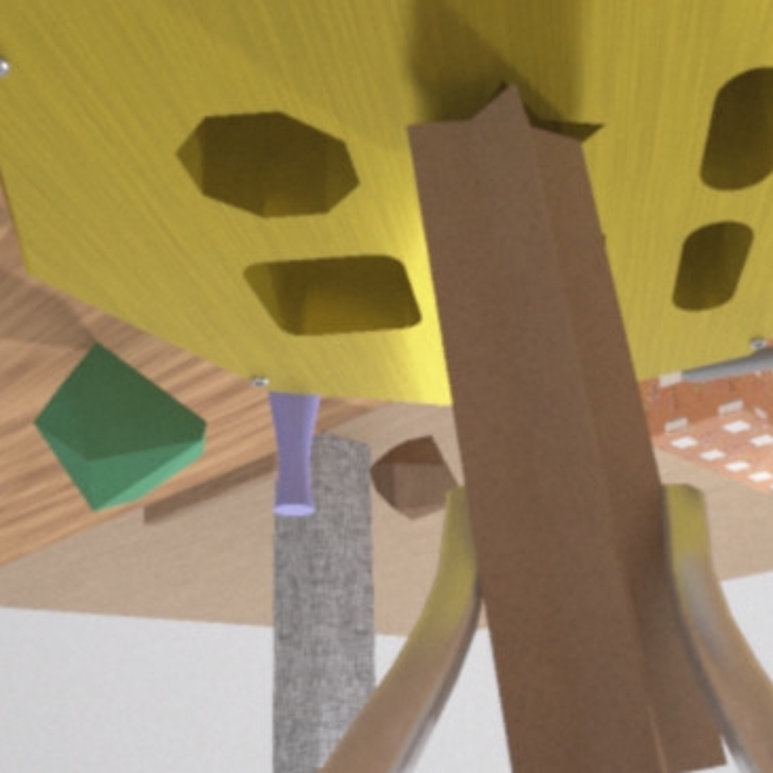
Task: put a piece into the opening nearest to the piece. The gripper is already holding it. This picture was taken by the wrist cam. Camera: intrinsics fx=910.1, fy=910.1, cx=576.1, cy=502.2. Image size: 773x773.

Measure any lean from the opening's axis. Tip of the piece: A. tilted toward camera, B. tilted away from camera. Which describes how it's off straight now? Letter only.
B

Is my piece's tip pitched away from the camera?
Yes.

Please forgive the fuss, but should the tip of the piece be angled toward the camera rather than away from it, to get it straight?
Yes

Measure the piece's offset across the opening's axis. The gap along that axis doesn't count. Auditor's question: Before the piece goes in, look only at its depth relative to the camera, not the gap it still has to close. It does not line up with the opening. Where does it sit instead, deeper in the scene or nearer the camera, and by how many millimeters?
Nearer the camera, 5 mm

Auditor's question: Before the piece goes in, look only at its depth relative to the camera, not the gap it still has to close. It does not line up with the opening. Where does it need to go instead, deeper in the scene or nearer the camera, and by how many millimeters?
Deeper in the scene, 5 mm

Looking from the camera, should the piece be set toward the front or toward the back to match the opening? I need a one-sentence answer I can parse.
It should be set toward the back.

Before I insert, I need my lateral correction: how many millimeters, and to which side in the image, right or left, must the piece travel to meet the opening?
4 mm, right

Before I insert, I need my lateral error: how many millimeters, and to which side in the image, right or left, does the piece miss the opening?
4 mm, left

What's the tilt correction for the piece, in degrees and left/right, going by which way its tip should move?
6° right

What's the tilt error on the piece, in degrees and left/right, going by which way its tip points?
6° left

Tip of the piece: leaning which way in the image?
Left

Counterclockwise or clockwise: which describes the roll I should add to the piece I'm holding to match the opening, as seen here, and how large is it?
Counterclockwise, 20°.
